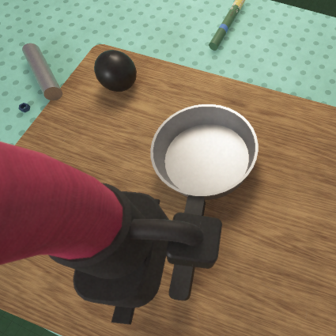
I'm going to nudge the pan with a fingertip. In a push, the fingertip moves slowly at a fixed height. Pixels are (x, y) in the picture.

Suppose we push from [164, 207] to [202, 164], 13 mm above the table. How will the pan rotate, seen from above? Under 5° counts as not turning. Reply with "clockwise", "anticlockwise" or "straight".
straight
